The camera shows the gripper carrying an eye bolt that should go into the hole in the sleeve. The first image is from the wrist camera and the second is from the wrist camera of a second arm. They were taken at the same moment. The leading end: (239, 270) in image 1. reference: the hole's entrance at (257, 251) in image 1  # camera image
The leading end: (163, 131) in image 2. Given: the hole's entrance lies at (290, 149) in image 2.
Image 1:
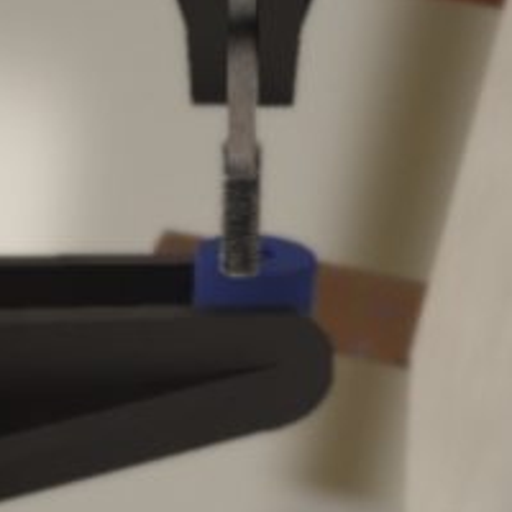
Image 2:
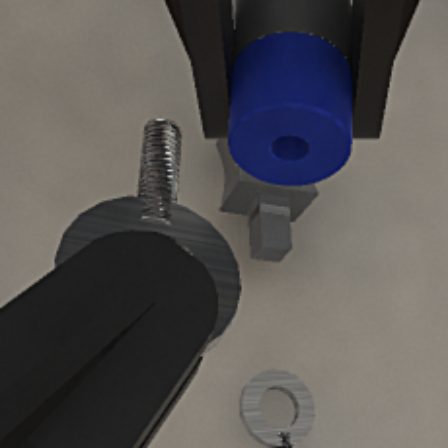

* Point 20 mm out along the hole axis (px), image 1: (270, 98)
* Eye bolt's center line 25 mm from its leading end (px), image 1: (243, 49)
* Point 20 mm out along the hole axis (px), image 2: (286, 278)
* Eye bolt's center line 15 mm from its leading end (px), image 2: (154, 229)
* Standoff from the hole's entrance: 3.4 mm
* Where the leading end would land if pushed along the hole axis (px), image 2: (165, 109)
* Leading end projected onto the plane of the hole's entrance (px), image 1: (237, 296)
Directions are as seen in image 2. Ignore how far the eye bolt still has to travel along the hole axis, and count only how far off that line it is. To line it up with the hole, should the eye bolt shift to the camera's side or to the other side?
the other side
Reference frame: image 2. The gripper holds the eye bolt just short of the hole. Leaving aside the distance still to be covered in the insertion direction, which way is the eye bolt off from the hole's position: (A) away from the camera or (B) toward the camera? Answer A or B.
B
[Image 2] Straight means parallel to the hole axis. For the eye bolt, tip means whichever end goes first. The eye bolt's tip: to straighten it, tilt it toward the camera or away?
Toward, by 3°.
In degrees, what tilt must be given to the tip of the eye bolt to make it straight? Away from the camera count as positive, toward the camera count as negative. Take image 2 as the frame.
-3°
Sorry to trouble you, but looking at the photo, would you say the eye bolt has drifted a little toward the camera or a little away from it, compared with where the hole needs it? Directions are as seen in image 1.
toward
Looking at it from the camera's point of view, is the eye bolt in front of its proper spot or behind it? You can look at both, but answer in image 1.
front
